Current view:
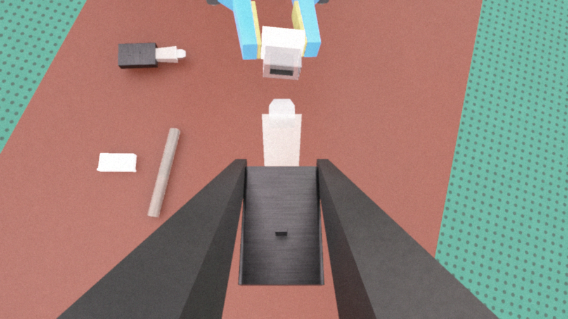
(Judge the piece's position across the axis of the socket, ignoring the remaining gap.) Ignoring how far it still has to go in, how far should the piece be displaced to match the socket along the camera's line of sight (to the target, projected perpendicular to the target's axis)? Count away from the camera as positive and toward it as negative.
+3.3 mm
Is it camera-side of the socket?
Yes.
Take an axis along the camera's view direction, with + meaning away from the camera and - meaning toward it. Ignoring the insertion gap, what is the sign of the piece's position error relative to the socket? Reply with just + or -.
-
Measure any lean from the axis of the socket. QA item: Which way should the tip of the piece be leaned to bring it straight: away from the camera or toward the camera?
The tip should be leaned 2° toward the camera.
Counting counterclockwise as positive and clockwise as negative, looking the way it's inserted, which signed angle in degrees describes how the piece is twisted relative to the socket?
7°
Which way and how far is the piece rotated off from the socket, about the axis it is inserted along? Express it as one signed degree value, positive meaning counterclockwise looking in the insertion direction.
+7°
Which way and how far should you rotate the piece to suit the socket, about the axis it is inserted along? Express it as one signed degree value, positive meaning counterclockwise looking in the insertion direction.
-7°
